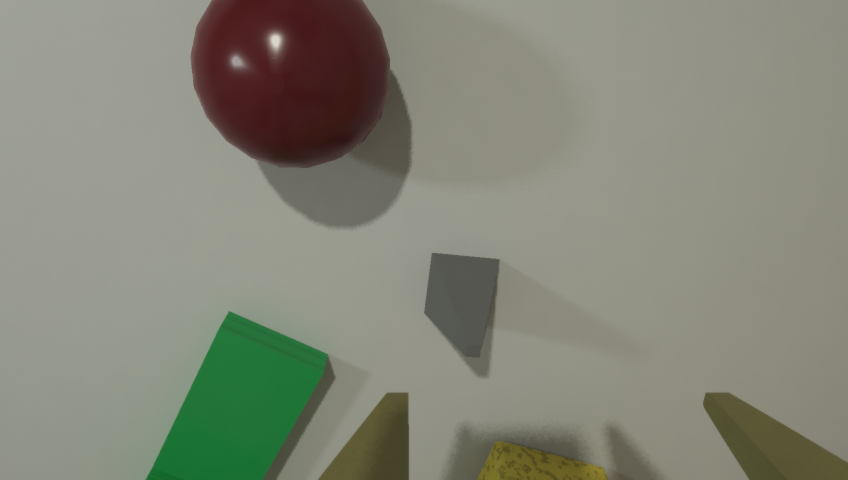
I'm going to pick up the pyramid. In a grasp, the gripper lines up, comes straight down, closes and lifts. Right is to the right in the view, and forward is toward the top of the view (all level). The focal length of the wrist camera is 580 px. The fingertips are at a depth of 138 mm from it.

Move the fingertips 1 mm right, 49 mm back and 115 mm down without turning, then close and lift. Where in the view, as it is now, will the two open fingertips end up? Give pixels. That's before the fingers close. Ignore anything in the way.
(410, 327) and (566, 327)

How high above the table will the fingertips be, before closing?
33 mm

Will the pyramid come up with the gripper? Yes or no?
Yes

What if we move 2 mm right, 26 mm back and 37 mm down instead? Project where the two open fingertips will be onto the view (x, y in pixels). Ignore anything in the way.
(417, 392) and (641, 392)

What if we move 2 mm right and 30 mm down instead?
(417, 331) and (663, 332)

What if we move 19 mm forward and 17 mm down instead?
(407, 292) and (687, 294)

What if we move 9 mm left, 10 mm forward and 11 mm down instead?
(371, 337) and (654, 338)

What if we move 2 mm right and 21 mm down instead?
(417, 348) and (676, 349)

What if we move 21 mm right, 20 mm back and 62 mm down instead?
(470, 331) and (671, 332)
